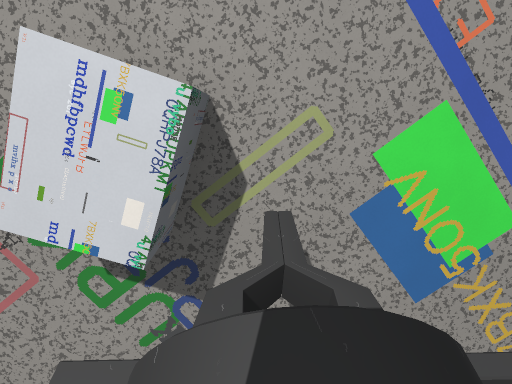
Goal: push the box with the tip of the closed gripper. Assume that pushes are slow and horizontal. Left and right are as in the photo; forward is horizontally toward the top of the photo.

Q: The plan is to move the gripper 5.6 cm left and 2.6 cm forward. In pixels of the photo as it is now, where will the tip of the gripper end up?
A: (121, 160)

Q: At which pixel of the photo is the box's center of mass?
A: (115, 153)

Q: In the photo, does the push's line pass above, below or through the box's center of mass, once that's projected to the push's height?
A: Through it

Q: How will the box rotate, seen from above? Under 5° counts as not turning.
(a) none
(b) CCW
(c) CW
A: a

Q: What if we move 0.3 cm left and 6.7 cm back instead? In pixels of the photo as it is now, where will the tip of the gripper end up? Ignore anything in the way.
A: (268, 370)

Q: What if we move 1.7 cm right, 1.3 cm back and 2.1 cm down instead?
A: (307, 238)
